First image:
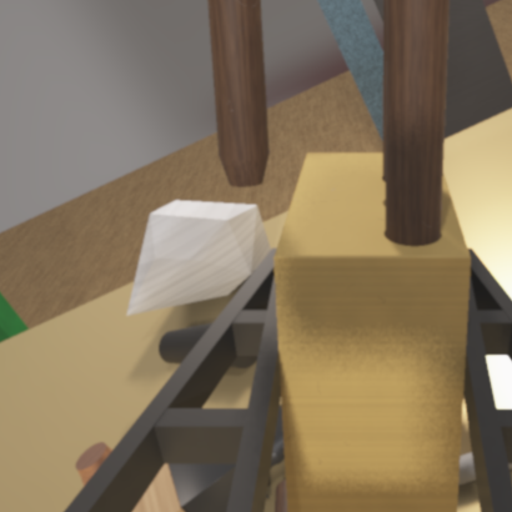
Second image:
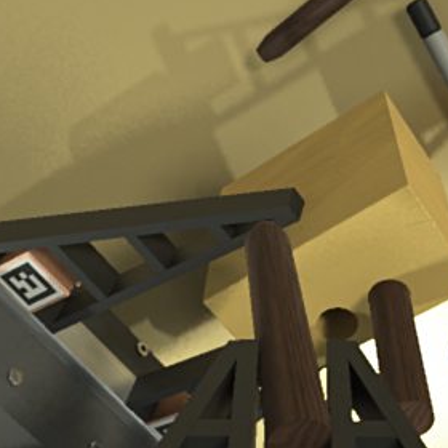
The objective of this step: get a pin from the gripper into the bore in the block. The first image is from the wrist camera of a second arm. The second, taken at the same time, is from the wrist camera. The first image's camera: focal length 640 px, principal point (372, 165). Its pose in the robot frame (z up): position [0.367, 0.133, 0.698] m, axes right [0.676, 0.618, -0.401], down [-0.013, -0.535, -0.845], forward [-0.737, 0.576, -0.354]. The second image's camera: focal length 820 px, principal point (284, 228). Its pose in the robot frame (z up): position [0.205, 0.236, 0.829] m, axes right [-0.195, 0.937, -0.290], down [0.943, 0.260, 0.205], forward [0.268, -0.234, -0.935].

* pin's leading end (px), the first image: (246, 183)
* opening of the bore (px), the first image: (408, 203)
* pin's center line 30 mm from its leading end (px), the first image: (236, 30)
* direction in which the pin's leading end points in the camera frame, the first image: [0.03, 0.98, 0.18]
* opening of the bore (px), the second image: (337, 324)
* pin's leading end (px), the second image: (265, 234)
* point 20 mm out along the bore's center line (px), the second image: (341, 379)
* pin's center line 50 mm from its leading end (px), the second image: (286, 358)
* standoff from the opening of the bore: 3.6 mm
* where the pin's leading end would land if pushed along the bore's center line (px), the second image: (266, 226)
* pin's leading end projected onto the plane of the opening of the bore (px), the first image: (247, 200)

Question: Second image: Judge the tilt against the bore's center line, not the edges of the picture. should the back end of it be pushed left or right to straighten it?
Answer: left

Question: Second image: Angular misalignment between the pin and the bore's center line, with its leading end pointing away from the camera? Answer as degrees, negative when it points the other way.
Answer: 6

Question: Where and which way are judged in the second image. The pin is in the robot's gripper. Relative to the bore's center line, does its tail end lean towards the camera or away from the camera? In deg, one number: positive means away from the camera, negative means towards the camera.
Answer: -6

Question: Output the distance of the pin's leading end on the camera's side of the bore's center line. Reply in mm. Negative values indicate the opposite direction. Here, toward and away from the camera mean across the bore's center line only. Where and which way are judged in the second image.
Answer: 28.0

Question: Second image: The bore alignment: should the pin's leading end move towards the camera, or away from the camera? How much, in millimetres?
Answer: away, 28.0 mm

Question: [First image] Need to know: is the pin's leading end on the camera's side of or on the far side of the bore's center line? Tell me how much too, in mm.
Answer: far side, 3.9 mm
